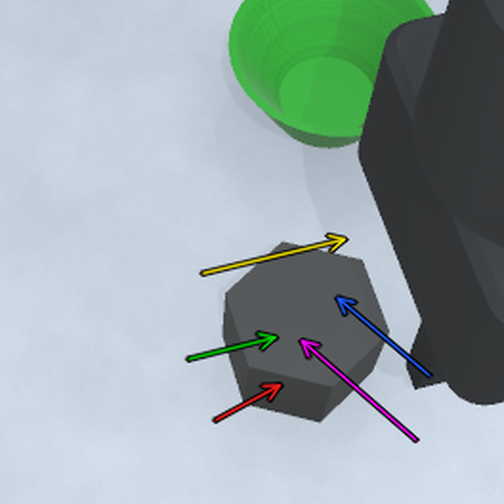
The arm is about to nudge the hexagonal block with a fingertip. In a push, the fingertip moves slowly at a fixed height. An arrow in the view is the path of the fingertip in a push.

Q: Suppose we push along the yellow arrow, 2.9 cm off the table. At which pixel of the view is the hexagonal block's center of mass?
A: (301, 333)

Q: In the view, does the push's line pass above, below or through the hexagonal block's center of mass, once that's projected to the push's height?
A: Above it

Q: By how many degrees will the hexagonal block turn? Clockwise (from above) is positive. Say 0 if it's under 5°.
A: 22
